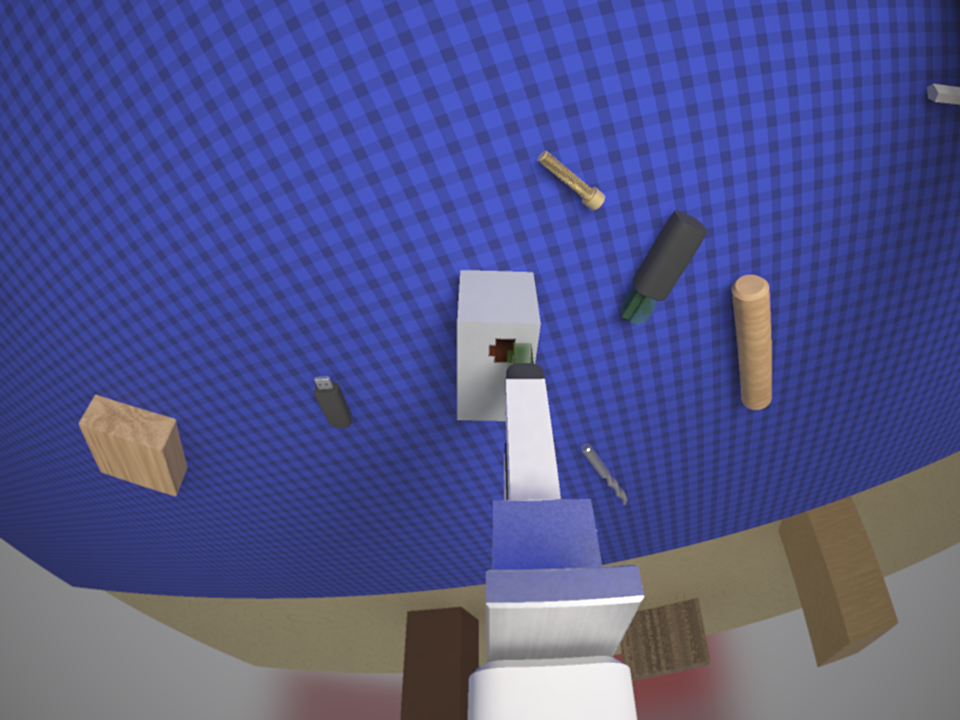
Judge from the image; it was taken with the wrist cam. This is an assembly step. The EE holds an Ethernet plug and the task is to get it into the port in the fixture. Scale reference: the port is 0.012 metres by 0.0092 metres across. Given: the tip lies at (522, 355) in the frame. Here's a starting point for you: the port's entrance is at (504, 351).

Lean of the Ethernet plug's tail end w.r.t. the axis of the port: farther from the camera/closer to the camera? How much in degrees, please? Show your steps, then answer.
If it were straight, the Ethernet plug would be seen about 43° from end-on
It's seen about 35° from end-on
Its tail end leans 43 - 35 = 8° closer to the camera, so its tip points farther from the camera
Final answer: 8 degrees closer
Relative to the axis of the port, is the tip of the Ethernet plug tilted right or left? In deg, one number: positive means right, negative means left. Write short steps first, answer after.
Tip at (522, 355)
10 mm back along its center line: (523, 371)
If it were straight, that would be at (523, 374)
The difference has a component of 0.0 px left
At about 2.78 px/mm, that's 0.0 / 2.78 = 0.0 mm
Its tail end leans asin(0.0 / 10) = 0° that way
Final answer: 0
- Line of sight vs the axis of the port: 42 degrees
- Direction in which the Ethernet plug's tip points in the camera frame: [0.01, -0.57, 0.82]
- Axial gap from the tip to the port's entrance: 2.6 mm
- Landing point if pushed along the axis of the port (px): (521, 350)
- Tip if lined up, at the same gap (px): (504, 355)
